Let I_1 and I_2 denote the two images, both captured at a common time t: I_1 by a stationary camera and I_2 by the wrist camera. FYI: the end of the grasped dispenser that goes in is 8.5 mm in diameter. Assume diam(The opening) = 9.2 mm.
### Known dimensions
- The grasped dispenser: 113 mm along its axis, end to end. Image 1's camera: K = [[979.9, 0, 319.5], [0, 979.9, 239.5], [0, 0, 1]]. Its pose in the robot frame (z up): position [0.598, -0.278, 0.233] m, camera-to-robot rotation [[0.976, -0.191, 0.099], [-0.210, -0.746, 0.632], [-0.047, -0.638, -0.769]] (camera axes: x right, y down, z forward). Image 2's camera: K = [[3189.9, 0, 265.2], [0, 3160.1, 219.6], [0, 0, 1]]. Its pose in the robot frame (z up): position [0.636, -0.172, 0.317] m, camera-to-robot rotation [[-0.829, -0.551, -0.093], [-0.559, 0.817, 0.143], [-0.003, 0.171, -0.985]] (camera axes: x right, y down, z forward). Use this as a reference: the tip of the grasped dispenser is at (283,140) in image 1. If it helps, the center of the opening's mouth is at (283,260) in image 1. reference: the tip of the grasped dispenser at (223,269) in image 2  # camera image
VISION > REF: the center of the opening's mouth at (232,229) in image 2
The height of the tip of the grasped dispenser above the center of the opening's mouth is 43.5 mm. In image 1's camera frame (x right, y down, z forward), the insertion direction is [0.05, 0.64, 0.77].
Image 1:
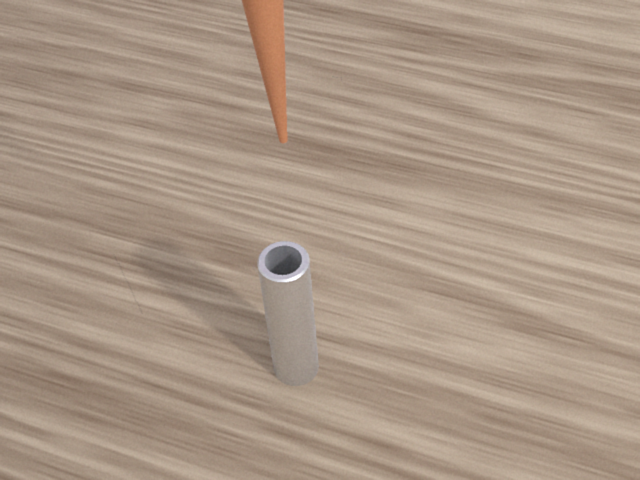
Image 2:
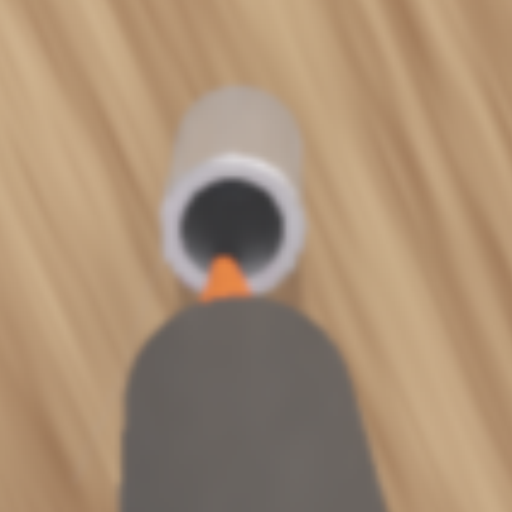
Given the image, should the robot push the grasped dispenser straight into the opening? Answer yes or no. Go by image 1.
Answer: No. Move the grasped dispenser 3.0 mm to the left and 3.6 mm away from the viewer. Then push it straight in.
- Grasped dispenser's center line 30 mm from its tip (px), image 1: (266,25)
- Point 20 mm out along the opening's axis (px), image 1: (276,205)
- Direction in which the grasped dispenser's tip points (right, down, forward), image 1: [0.07, 0.62, 0.78]
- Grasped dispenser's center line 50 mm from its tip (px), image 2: (241,432)
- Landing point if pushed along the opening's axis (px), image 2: (231,175)
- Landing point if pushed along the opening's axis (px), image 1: (297,270)
